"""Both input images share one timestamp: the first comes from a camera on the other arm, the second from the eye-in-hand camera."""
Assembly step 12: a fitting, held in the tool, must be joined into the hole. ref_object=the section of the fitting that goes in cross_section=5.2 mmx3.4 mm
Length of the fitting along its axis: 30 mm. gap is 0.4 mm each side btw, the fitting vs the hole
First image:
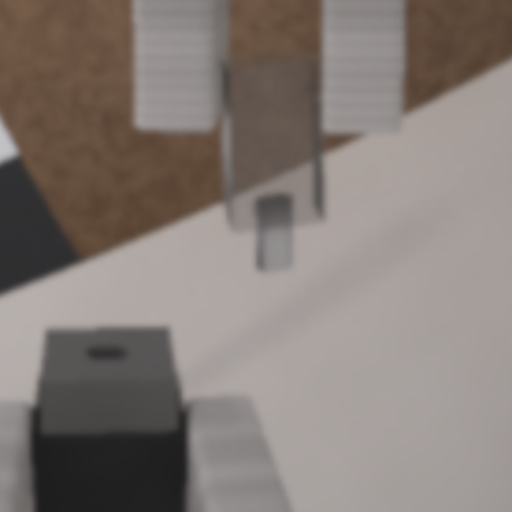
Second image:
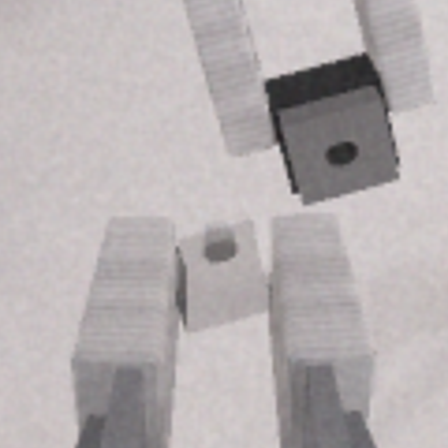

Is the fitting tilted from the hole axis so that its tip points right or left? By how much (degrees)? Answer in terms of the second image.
3° left

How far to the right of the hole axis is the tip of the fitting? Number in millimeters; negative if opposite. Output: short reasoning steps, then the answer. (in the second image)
Tip at [218, 229], hole at [342, 154]
Gap along the axis ≈ 10.8 mm
Pushed straight in, it lands at [218, 201]
Its miss has a component of 130.0 px left
Scale that way ≈ 5.75 px/mm
Offset = 130.0 / 5.75 = 22.6 mm
=> -22.6

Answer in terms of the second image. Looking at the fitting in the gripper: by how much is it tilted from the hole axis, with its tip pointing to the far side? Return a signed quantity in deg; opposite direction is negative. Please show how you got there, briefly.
Tip at [218, 229]
20 mm back along its center line: [222, 276]
If it were straight, that would be at [218, 290]
The difference has a component of 12.7 px to the near side
At about 5.74 px/mm, that's 12.7 / 5.74 = 2.2 mm
Its rear end leans asin(2.2 / 20) = 6° that way, so its tip points to the far side
=> 6

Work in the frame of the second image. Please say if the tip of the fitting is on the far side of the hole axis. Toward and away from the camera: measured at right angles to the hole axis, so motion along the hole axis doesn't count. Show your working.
The second image: tip at [218, 229], hole at [342, 154]
The first image: tip at [274, 266], hole at [107, 352]
Let g be the gap along the axis, d the offset away from the second image's camera, and s the offset to the right in the second image
s ≈ -22.6 mm
In the second image it looks 5.4 mm out along the axis: 0.41 g + 0.9 d + 0.16 s = 5.4
In the first image it looks 10.9 mm out along the axis: 0.89 g + 0.46 d + 0.04 s = 10.9
Solving: g = 10.6 mm, d = 5.2 mm
=> Yes
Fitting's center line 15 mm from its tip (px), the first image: [273, 166]
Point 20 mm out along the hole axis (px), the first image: [105, 216]
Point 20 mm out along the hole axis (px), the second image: [359, 203]
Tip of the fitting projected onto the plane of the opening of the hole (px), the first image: [271, 335]

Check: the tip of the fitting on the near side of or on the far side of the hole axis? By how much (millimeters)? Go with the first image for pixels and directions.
5.3 mm to the far side

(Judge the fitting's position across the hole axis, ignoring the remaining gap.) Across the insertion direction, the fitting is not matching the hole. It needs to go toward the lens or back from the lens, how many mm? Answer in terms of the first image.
Toward the lens, 5.3 mm.
